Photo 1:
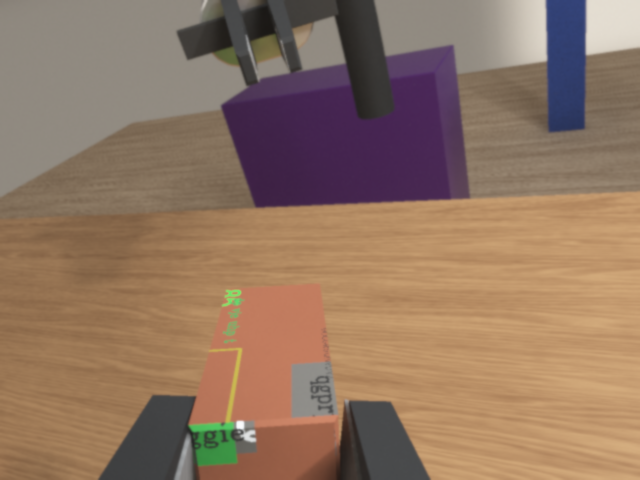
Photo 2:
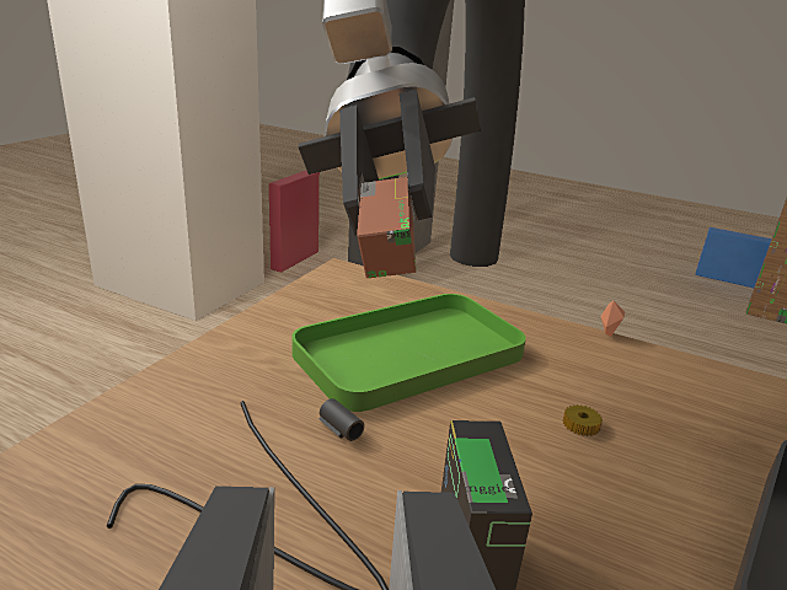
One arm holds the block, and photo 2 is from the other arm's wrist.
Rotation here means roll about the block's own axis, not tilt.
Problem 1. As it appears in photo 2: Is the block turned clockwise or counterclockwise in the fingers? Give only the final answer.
Clockwise
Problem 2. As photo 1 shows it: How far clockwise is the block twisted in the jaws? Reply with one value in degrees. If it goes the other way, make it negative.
-6
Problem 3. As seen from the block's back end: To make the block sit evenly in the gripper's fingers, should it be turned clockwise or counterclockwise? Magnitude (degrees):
Clockwise, 6 degrees
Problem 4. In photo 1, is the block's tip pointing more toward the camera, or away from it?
Away
